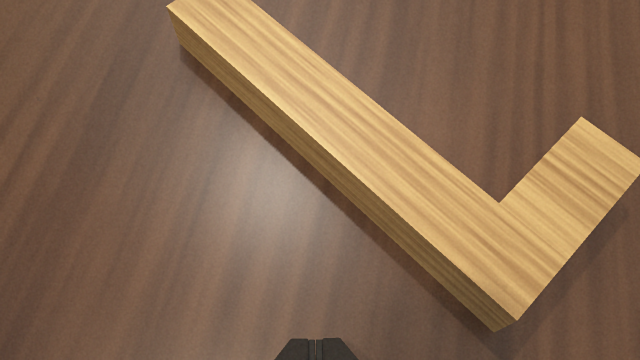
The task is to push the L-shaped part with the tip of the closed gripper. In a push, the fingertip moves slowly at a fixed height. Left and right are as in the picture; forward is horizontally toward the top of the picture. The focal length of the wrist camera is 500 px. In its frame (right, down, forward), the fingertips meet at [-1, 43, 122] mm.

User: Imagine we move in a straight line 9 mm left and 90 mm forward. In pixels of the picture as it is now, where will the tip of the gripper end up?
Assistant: [289, 62]

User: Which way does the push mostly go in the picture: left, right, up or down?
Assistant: up

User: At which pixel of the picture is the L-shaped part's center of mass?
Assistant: [386, 146]

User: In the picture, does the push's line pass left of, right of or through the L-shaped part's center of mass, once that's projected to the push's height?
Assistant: Left of it

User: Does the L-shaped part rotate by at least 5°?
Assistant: Yes.
